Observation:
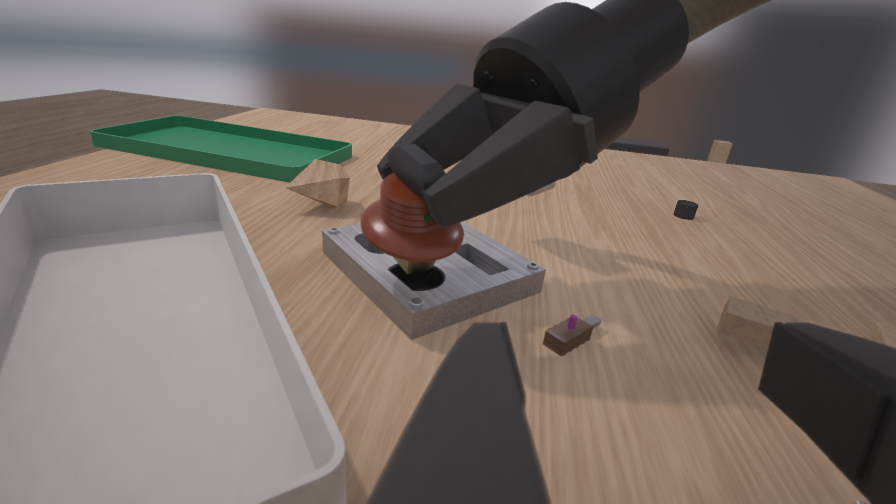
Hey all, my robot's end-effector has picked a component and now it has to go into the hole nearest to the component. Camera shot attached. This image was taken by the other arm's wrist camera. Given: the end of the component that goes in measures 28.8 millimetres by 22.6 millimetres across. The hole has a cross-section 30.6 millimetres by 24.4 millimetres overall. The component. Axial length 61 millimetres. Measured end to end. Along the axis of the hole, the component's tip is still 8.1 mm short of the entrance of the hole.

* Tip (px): (409, 258)
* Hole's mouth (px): (415, 275)
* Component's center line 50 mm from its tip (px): (416, 174)
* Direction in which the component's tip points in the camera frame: [-0.11, 0.80, 0.59]
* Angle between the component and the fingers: 68°
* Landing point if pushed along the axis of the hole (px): (408, 271)
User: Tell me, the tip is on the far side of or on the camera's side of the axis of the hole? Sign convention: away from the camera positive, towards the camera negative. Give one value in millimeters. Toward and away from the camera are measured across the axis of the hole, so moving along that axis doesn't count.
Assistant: 4
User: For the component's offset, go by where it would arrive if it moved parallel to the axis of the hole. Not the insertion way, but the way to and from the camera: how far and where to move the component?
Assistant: 4 mm closer to the camera
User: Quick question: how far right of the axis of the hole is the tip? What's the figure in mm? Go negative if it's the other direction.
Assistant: -4
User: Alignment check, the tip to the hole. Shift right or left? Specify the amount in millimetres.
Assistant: Right, 4 mm
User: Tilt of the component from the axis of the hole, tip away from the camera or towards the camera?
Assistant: Away
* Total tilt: 11°
